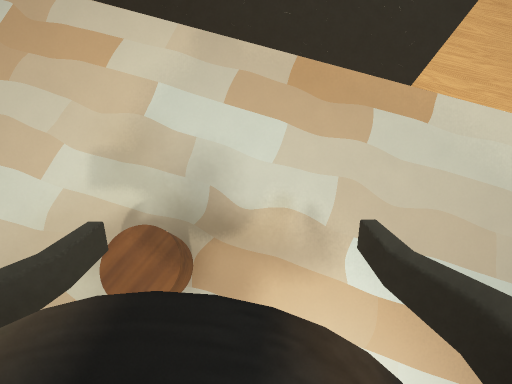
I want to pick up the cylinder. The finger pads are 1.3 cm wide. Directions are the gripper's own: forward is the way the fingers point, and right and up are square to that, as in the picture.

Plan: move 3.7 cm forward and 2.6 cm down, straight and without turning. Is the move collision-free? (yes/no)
no
